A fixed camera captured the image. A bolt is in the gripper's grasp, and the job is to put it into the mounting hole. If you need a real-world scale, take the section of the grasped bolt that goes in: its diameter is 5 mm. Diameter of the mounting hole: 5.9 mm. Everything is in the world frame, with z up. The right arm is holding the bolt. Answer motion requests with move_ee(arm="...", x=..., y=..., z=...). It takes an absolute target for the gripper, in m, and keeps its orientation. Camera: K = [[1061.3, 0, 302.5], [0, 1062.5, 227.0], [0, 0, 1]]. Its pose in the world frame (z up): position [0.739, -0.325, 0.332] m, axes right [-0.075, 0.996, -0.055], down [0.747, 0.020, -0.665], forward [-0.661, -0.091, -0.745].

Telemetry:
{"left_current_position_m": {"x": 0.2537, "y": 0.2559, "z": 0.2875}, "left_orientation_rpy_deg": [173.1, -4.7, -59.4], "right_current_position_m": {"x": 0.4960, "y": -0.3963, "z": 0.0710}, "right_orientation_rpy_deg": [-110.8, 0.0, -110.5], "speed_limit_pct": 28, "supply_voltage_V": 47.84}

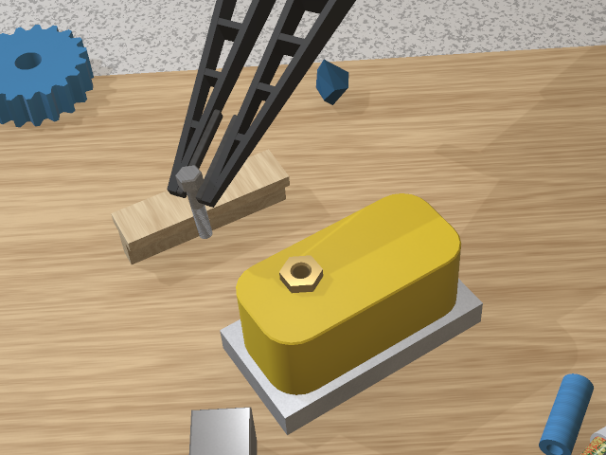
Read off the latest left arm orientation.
[173.1, -4.7, -59.4]
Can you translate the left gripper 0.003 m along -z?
move_ee(arm="left", x=0.2537, y=0.2559, z=0.2845)
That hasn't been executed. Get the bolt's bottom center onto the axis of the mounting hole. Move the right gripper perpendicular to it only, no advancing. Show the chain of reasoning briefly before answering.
Now at {"x": 0.4960, "y": -0.3963, "z": 0.0710}
Move by {"x": 0.0124, "y": 0.0347, "z": 0.0000}
x: 0.4960 + 0.0124 = 0.5084
y: -0.3963 + 0.0347 = -0.3616
z: 0.0710 + 0.0000 = 0.0710
Answer: move_ee(arm="right", x=0.5084, y=-0.3616, z=0.0710)
